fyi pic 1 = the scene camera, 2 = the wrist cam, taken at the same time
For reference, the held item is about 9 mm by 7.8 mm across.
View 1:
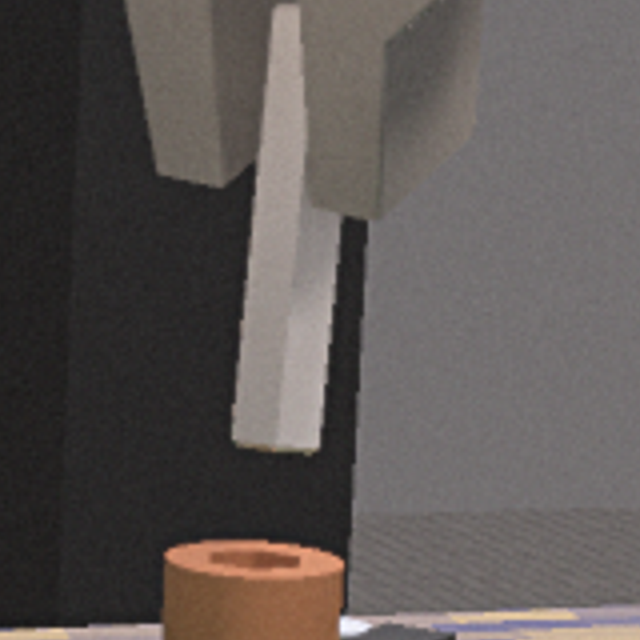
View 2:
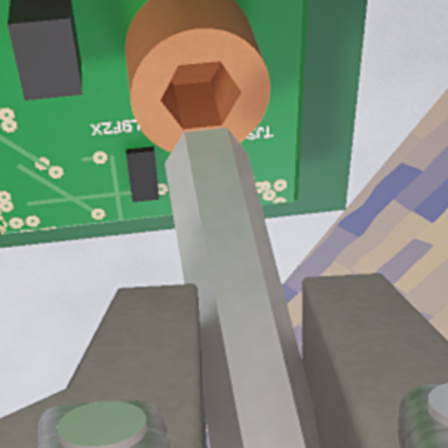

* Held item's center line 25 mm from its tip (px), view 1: x=301, y=173
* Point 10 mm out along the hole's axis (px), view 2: x=212, y=143
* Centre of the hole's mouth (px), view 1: x=254, y=559
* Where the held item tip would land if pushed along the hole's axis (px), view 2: x=194, y=107

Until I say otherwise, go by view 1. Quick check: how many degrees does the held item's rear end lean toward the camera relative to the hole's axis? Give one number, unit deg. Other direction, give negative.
-6

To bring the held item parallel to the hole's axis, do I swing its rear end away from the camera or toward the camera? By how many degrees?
Toward, 6 deg
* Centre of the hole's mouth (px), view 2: x=201, y=96
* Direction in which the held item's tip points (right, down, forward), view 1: [-0.10, 0.99, 0.11]
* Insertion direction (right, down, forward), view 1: [-0.06, 0.98, 0.21]

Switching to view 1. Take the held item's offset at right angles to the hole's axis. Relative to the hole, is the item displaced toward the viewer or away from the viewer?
Away from the viewer
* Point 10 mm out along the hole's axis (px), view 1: x=259, y=451
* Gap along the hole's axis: 10.3 mm
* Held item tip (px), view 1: x=274, y=448
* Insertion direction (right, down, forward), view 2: [-0.12, -0.70, 0.70]
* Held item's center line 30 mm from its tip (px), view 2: x=253, y=383
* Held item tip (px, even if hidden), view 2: x=205, y=155

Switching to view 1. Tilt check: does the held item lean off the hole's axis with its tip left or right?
Left

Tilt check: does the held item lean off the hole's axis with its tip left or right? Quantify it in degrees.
Left, 3 deg

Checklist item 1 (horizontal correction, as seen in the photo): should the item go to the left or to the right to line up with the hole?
Left

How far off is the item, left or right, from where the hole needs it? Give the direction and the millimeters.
1.3 mm right
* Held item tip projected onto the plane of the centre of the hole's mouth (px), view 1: x=268, y=558

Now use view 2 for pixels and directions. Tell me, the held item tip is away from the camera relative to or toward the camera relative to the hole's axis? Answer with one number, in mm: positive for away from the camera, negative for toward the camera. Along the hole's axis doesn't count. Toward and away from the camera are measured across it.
1.2
